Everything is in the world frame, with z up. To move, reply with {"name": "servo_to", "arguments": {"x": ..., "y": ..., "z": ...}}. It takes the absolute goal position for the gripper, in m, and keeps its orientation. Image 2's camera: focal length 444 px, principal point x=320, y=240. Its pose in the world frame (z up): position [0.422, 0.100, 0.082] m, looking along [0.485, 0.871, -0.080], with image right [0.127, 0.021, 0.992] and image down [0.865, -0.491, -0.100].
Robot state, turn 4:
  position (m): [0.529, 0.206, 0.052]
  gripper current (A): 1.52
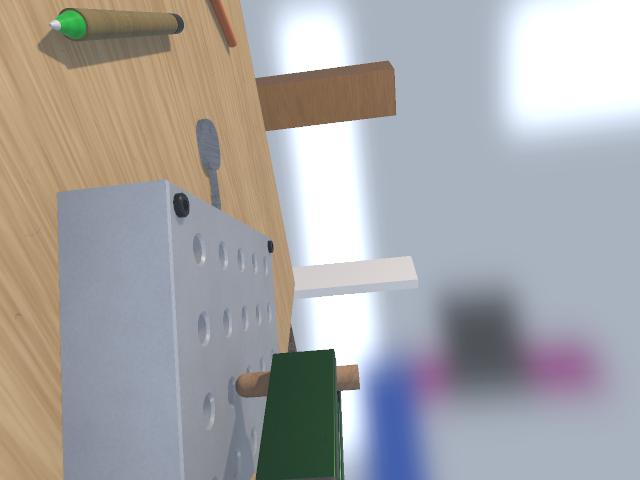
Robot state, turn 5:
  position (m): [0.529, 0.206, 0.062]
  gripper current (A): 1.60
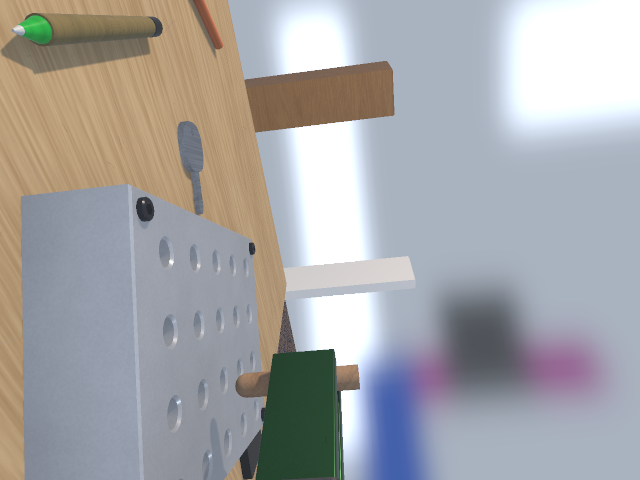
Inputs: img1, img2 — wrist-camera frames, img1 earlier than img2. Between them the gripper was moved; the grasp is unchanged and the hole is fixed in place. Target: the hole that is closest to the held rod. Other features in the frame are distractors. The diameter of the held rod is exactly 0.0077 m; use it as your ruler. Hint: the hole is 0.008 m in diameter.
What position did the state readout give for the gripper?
[0.529, 0.206, 0.062]

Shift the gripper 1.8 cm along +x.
{"name": "servo_to", "arguments": {"x": 0.547, "y": 0.206, "z": 0.062}}

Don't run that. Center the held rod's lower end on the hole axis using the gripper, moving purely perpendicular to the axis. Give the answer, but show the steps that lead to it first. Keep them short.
Now at [0.529, 0.206, 0.062]
Move by [-0.001, -0.004, 0.000]
x: 0.529 - 0.001 = 0.528
y: 0.206 - 0.004 = 0.202
z: 0.062 + 0.000 = 0.062
Final answer: {"name": "servo_to", "arguments": {"x": 0.528, "y": 0.202, "z": 0.062}}
